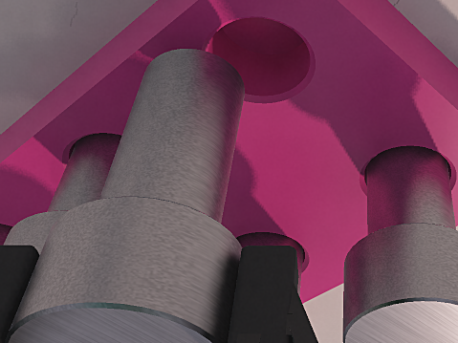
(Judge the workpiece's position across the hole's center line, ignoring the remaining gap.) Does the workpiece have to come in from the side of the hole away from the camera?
Yes

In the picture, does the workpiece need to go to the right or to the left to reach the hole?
It needs to go to the right.

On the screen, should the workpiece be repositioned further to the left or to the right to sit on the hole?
It should be repositioned further to the right.
